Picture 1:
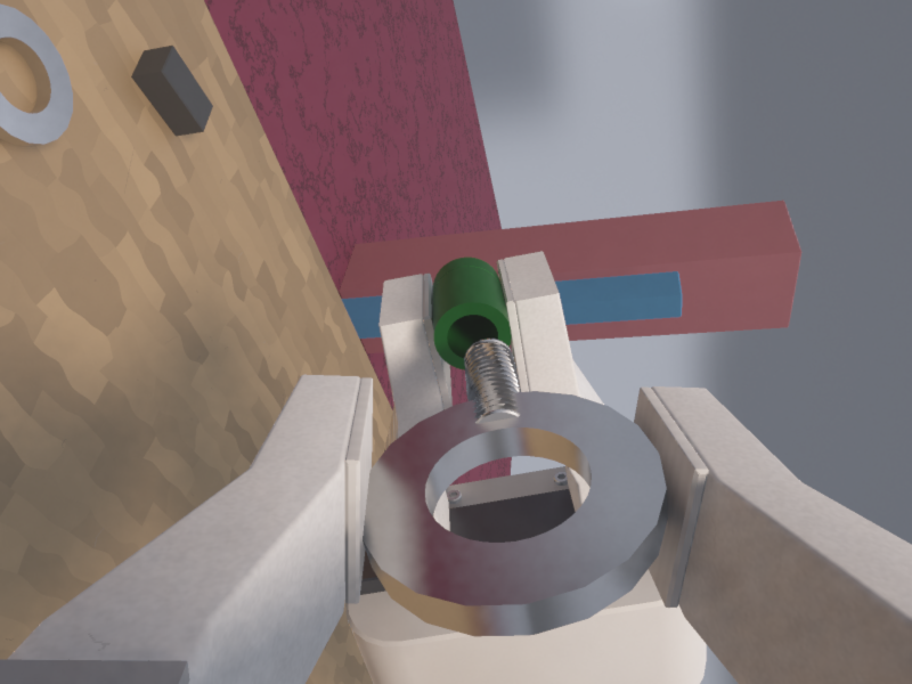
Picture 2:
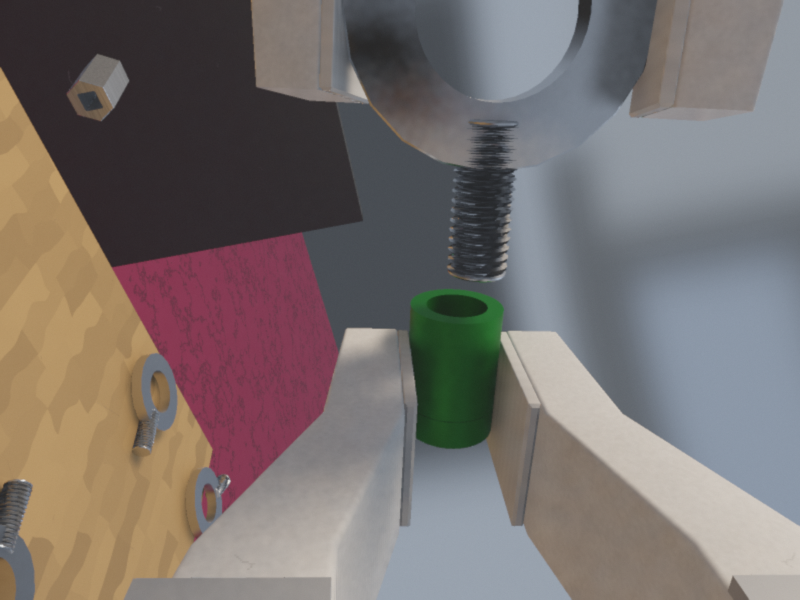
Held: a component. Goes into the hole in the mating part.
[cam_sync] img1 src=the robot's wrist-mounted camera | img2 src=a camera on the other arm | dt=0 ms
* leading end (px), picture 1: (488,359)
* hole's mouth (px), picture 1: (472,337)
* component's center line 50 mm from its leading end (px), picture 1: (518,547)
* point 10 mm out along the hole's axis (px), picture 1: (475,362)
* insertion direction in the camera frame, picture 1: [-0.04, -0.49, 0.87]
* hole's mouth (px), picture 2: (456,305)
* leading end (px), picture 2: (476,273)
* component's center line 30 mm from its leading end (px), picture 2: (493,81)
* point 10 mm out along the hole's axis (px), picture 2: (461,249)
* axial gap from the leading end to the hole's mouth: 6.6 mm
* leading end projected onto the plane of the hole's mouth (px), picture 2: (473,309)
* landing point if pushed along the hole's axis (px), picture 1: (486,343)

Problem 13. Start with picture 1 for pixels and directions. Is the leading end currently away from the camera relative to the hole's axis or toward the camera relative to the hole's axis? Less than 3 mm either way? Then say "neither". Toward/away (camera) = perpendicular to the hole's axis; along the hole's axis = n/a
neither

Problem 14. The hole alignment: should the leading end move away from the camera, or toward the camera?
toward
